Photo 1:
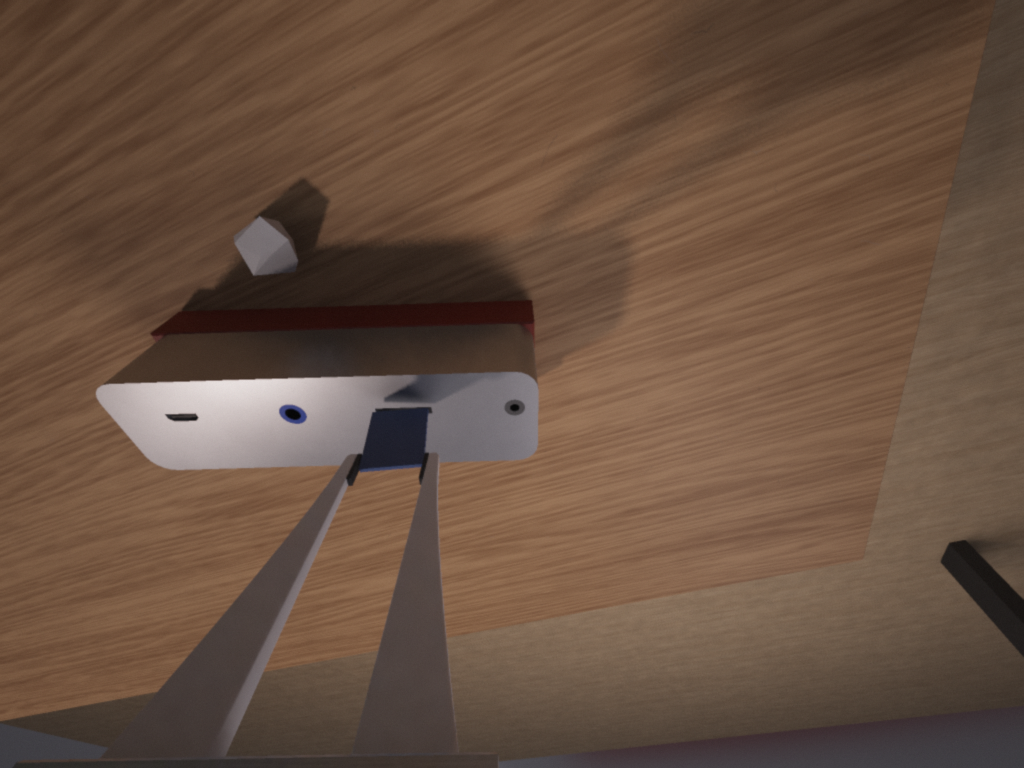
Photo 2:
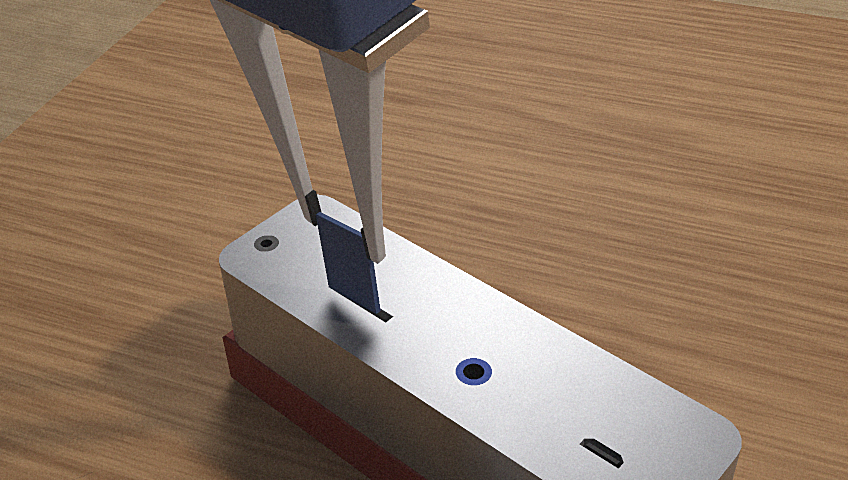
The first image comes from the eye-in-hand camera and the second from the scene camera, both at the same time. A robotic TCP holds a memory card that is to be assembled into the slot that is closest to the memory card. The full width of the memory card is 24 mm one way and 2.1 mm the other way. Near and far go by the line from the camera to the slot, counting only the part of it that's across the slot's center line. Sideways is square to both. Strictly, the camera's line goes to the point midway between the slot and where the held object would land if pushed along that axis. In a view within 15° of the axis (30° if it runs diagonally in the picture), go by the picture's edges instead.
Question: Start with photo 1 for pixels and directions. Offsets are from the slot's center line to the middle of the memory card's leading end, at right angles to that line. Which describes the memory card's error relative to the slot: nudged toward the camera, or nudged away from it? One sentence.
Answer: It's nudged toward the camera.
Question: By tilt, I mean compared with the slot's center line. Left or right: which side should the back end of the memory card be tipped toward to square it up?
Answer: Left
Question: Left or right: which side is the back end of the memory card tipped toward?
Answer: Right
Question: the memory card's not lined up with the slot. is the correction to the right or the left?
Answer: to the right
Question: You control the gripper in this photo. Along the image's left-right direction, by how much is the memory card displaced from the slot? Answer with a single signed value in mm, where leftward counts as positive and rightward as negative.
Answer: +1 mm
